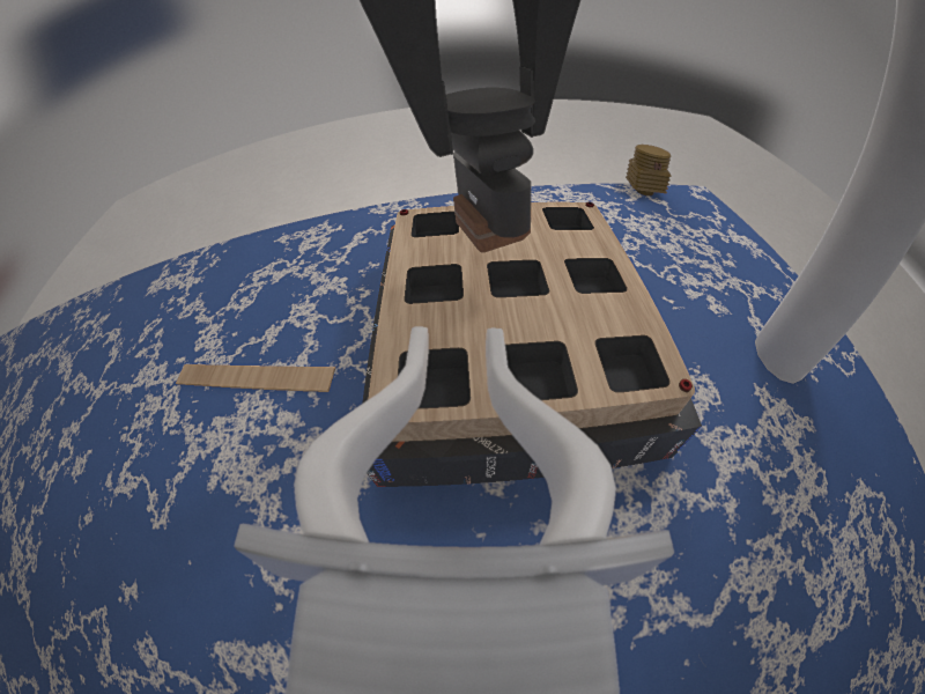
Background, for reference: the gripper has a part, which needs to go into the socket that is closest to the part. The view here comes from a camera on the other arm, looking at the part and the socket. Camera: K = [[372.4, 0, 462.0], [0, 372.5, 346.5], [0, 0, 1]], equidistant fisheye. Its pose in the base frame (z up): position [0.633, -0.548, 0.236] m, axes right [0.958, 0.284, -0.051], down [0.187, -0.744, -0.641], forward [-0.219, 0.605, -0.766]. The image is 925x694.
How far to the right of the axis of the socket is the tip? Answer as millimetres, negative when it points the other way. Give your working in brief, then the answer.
Tip at (492, 233), socket at (517, 277)
Gap along the axis ≈ 31.0 mm
Pushed straight in, it lands at (492, 279)
Its miss has a component of 24.4 px to the left
Scale that way ≈ 1.75 px/mm
Offset = 24.4 / 1.75 = 13.9 mm
Answer: -13.9
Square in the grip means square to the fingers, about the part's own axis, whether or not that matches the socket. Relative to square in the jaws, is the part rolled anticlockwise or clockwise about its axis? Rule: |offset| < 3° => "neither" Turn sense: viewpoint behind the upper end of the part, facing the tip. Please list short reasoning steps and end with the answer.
Across its tip, its midline runs from (470, 240) to (514, 226)
Square in the fingers, that would run from (470, 240) to (514, 226)
So it's rolled about 0°
Answer: neither
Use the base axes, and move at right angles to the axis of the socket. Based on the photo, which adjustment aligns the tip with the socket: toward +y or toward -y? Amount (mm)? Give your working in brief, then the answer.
Move to the right ≈ 13.9 mm, along [0.98, 0.18, 0.00]
Move away from the viewer ≈ 2.4 mm, along [-0.18, 0.98, 0.00]
y: 13.9 × 0.18 + 2.4 × 0.98 = 4.9 mm
Answer: +y, 4.9 mm
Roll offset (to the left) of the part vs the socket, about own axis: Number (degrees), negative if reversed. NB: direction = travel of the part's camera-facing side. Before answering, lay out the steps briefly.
Across its tip, its midline runs from (470, 240) to (514, 226)
Matched to the socket, that would run from (468, 235) to (516, 231)
So it's rolled about 20° to the right
Answer: -20
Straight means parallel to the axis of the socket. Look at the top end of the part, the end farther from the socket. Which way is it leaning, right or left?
Left
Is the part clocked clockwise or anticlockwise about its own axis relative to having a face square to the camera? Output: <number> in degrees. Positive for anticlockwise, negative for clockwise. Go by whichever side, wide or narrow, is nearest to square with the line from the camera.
+25
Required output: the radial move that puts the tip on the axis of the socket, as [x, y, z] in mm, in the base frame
[13.3, 4.9, 0.0]
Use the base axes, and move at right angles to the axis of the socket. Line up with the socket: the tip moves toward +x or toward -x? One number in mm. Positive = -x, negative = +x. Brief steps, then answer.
Move to the right ≈ 13.9 mm, along [0.98, 0.18, 0.00]
Move away from the viewer ≈ 2.4 mm, along [-0.18, 0.98, 0.00]
x: 13.9 × 0.98 + 2.4 × -0.18 = 13.2 mm
Answer: -13.2
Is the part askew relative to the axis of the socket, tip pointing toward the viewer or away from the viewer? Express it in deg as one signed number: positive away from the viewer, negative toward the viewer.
+3
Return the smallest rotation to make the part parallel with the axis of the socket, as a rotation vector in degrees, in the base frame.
[-4, 2, 0]
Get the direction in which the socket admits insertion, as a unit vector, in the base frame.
[0.00, 0.00, -1.00]
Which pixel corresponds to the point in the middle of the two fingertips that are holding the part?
(489, 142)
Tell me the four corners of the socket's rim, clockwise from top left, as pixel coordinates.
(486, 261), (539, 259), (551, 295), (491, 298)
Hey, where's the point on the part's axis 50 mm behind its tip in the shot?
(487, 143)
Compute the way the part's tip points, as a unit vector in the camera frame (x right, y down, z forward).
[0.09, 0.60, 0.80]
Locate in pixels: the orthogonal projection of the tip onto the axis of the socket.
(519, 231)
